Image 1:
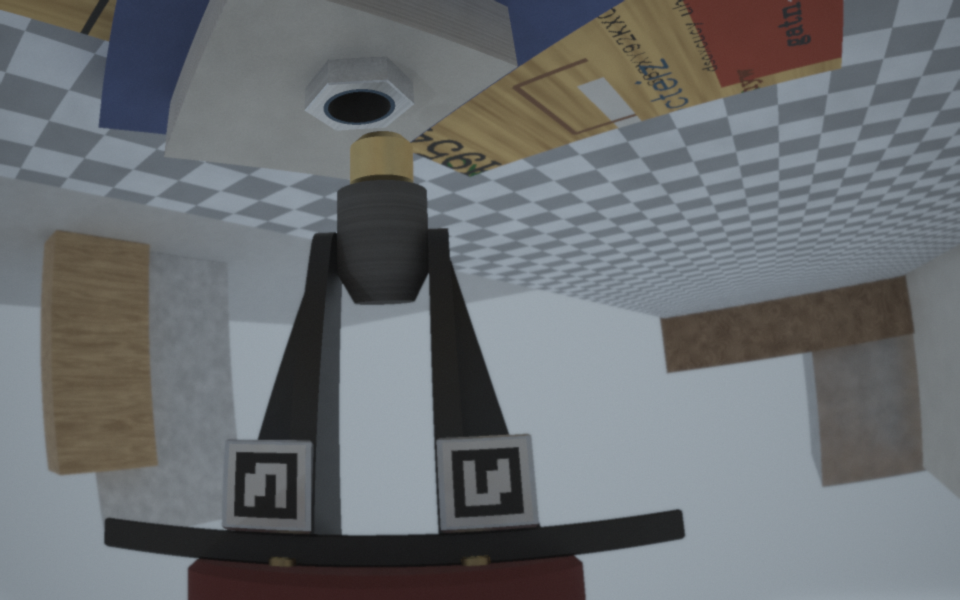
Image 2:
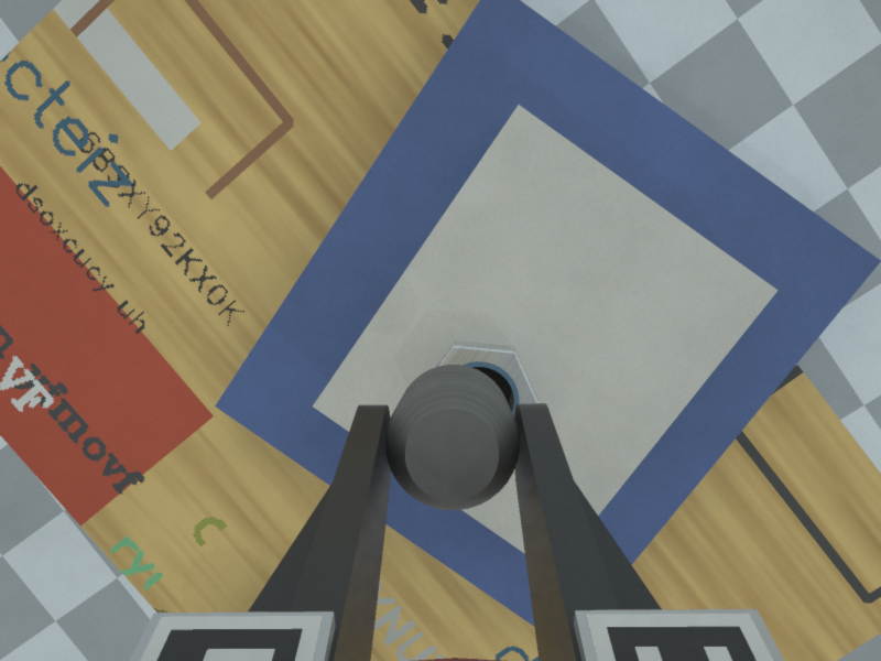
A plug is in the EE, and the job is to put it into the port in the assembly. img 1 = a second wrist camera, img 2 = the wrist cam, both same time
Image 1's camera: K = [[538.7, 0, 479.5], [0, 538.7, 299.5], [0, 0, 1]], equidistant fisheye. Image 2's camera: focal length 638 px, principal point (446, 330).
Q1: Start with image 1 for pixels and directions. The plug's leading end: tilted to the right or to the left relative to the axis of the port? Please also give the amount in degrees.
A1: 2° right
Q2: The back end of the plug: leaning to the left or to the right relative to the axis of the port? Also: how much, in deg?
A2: 2° left
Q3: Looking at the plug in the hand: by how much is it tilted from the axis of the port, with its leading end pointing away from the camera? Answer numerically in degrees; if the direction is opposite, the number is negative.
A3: -5
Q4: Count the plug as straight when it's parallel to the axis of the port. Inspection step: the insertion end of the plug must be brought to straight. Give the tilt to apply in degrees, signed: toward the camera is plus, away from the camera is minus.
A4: -5°
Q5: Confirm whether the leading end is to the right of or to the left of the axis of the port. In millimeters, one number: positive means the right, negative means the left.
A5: +5.3
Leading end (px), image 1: (381, 139)
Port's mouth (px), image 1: (359, 107)
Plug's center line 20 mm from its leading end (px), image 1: (382, 217)
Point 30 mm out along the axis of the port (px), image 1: (363, 219)
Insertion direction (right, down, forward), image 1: [-0.10, -0.98, 0.15]
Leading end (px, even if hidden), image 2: (453, 408)
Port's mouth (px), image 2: (479, 400)
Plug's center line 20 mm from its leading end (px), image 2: (453, 427)
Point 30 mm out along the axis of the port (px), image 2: (476, 442)
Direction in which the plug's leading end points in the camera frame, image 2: [0.02, -0.05, 1.00]
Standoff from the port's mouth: 9.2 mm
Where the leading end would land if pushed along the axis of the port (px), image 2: (456, 397)
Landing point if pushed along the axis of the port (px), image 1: (380, 107)
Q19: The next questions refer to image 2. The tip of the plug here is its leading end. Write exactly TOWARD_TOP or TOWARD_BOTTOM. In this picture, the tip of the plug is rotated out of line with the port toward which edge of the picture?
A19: TOWARD_BOTTOM
